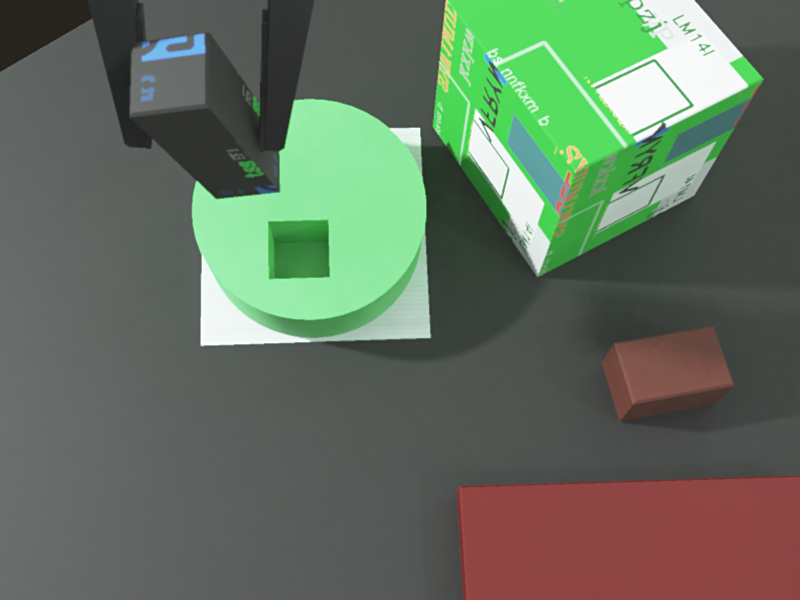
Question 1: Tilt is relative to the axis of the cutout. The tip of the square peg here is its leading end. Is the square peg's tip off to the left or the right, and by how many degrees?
The right, 12°
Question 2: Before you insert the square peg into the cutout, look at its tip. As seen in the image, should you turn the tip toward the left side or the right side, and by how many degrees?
The left side, 12 degrees
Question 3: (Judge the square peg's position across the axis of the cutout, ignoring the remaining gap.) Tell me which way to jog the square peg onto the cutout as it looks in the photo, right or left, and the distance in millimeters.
Right, 9.4 millimeters
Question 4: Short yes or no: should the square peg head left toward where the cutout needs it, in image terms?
No
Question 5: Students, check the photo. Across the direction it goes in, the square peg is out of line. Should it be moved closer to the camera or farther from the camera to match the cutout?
Closer
